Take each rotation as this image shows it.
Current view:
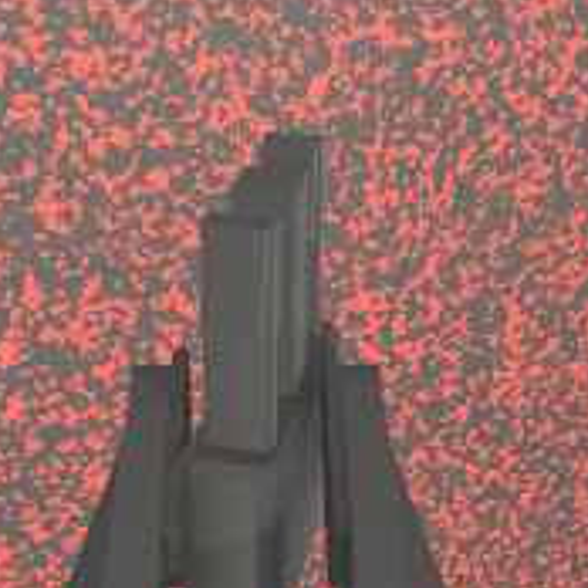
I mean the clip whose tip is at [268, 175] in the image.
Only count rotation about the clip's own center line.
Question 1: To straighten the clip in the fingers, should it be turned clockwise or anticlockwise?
Anticlockwise

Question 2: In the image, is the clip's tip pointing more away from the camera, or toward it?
Toward

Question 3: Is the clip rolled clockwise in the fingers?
Yes
